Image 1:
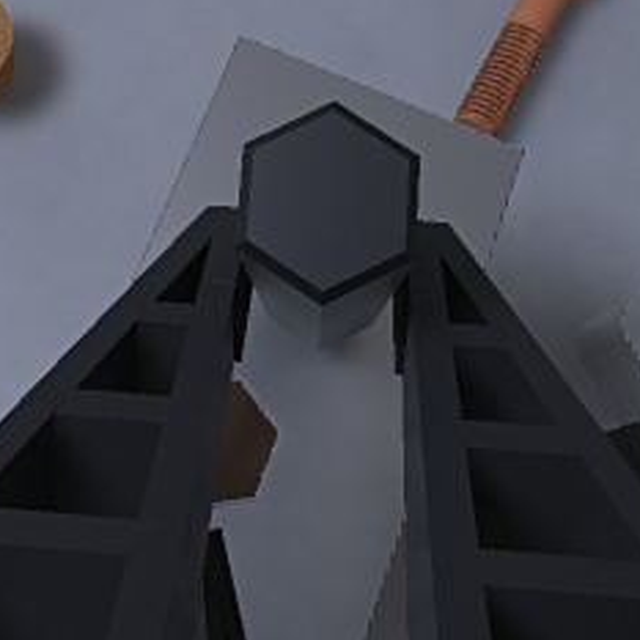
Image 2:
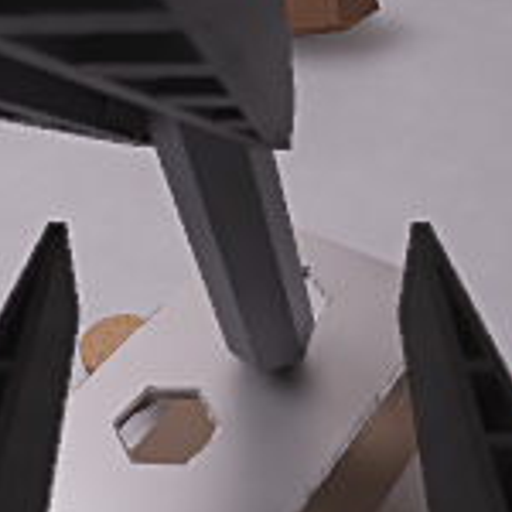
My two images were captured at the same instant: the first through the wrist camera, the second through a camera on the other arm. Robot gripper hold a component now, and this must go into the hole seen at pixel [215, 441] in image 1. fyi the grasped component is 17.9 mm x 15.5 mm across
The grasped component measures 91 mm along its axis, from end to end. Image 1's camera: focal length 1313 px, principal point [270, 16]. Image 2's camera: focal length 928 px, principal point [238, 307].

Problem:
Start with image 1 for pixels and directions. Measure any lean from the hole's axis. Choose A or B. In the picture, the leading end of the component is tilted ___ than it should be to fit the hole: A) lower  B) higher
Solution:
B
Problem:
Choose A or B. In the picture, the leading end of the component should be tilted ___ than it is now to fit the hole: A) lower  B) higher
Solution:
A
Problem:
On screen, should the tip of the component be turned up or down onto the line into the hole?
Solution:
down
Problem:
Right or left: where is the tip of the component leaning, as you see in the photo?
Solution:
right
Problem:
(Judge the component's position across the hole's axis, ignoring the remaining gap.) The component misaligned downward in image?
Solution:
No
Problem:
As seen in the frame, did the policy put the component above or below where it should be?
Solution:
Above
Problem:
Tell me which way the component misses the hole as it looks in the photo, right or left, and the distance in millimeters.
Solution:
Right, 15.8 millimeters
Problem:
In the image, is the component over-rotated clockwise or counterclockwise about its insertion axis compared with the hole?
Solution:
counterclockwise
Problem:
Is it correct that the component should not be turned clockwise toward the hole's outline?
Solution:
No
